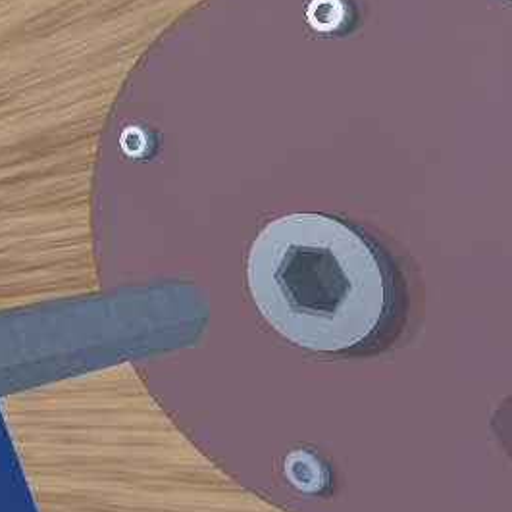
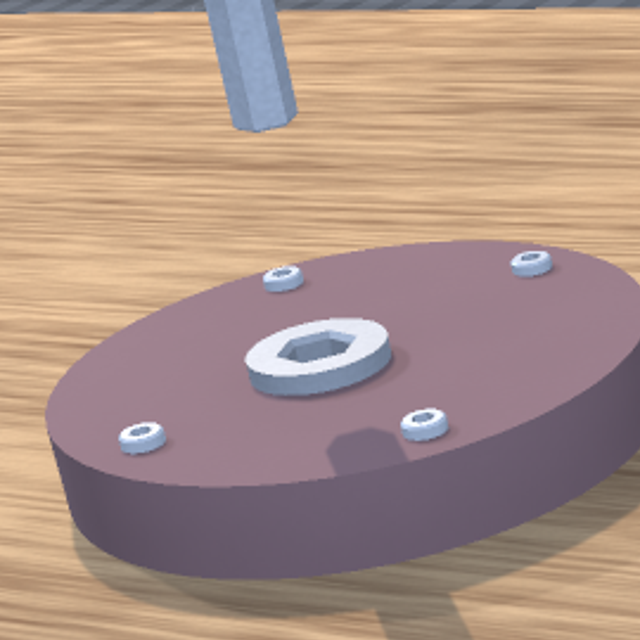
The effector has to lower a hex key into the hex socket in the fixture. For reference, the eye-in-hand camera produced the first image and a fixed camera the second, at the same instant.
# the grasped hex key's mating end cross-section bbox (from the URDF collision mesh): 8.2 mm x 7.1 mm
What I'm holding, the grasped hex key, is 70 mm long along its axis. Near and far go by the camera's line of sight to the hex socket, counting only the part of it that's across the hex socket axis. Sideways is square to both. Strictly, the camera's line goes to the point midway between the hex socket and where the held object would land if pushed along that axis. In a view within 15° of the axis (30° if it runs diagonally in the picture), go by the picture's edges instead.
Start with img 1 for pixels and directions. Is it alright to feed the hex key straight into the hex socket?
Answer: Yes. It's lined up and straight, so guide it straight in.
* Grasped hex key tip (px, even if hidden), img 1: (181, 308)
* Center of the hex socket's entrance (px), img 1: (311, 281)
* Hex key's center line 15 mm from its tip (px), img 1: (101, 327)
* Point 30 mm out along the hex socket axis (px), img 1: (183, 311)
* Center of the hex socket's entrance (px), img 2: (316, 346)
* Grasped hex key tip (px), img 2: (266, 123)
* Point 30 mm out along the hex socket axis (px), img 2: (266, 122)
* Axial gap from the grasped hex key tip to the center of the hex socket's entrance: 29.8 mm
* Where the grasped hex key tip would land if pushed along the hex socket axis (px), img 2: (316, 345)
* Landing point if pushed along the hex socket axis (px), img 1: (309, 279)
